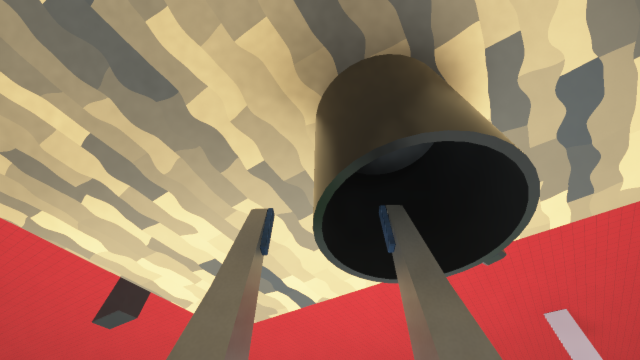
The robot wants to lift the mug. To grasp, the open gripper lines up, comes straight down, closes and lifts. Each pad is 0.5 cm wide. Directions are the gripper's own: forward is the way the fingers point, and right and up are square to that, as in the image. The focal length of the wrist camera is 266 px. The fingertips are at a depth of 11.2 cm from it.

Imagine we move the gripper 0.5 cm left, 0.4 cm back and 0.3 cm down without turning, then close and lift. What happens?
It's held firmly, and lifts cleanly.
